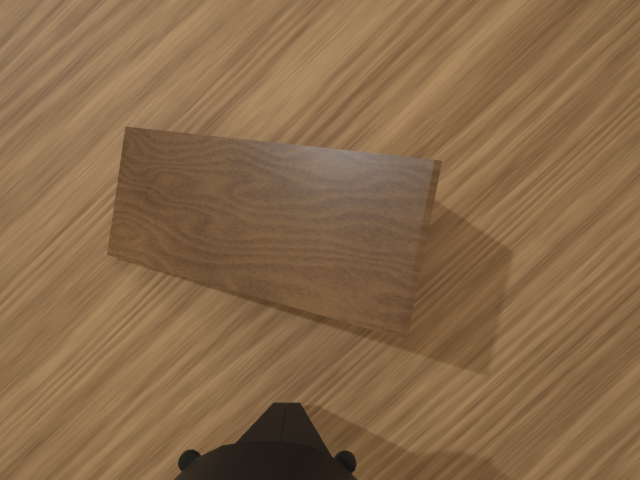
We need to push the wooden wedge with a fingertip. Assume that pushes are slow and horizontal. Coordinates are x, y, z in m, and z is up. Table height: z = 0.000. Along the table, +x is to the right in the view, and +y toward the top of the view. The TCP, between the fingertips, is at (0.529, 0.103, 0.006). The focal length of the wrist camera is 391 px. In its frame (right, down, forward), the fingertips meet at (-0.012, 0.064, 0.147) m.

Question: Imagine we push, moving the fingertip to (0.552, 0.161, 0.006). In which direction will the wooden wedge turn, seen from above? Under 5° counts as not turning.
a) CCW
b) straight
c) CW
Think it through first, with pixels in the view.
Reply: The push goes from (287, 410) to (348, 254).
In the view, it goes mostly up.
The center of mass is at (293, 224).
The push's line passes right of the center of mass.
Pushing up, right of the center of mass, turns it counterclockwise.
Answer: a
